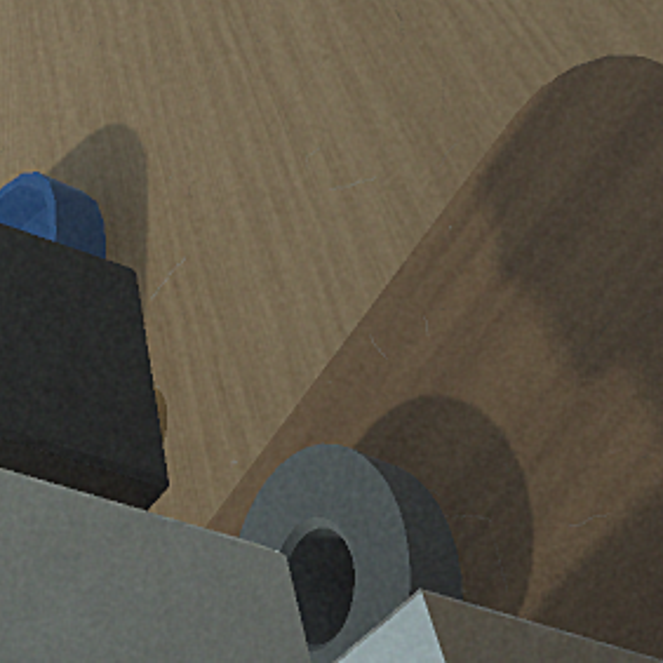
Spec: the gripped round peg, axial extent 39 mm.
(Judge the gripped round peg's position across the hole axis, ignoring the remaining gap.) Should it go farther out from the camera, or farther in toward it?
Farther in toward the camera, 8.7 mm.

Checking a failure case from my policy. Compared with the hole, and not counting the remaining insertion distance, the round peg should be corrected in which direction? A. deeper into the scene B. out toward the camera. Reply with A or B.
B

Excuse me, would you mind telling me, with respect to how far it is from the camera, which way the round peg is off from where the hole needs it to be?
Too far from the camera

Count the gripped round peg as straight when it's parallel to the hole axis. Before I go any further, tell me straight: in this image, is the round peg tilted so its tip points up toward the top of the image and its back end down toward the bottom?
Yes

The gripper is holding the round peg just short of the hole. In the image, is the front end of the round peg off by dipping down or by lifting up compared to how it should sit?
up

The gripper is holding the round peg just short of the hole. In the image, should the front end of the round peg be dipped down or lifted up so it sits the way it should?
down

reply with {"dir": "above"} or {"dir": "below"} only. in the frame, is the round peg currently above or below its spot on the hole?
{"dir": "above"}

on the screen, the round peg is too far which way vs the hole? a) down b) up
b

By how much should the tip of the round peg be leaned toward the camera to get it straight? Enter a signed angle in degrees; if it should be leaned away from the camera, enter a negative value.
-3°

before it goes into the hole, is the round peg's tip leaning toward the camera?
yes
